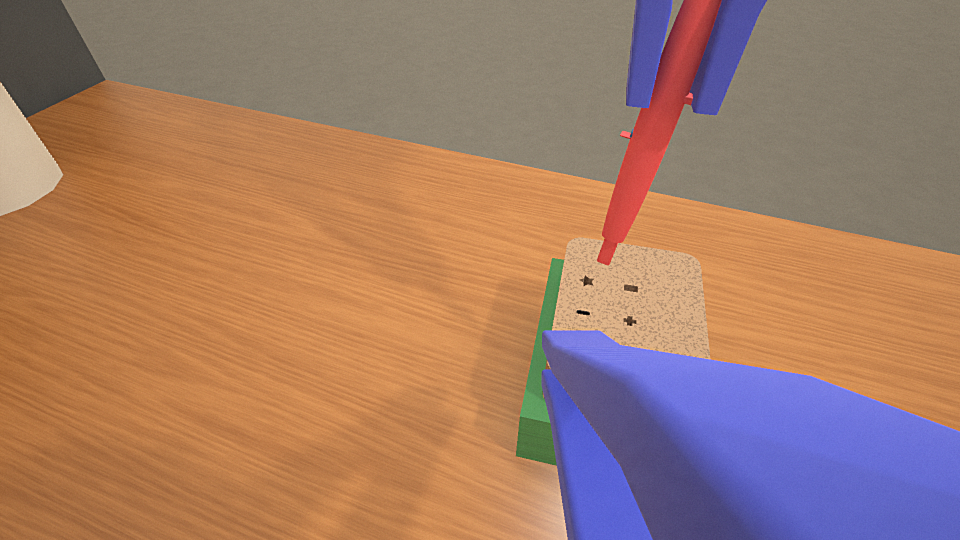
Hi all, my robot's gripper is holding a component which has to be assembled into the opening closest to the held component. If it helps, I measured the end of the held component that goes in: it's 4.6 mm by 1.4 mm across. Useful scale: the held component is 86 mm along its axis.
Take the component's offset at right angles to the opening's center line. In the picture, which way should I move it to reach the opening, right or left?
left
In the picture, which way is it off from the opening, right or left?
right
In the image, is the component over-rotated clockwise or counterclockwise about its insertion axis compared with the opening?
clockwise
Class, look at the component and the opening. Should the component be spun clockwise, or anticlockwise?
anticlockwise
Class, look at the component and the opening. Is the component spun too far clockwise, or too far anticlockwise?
clockwise
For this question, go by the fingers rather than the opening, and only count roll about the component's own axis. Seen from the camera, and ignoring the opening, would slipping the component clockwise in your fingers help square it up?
No
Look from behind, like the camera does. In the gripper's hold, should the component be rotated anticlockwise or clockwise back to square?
It should be rotated anticlockwise by 11.9 degrees.
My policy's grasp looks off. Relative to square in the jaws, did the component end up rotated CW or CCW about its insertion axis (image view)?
CW
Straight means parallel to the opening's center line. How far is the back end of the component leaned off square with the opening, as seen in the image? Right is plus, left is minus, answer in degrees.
5.5°
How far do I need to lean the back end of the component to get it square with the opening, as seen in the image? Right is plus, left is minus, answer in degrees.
-5.5°
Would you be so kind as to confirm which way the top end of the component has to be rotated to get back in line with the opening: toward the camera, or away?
Toward
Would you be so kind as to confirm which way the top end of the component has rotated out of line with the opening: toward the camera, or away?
Away
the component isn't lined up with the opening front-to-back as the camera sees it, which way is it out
forward, toward the camera
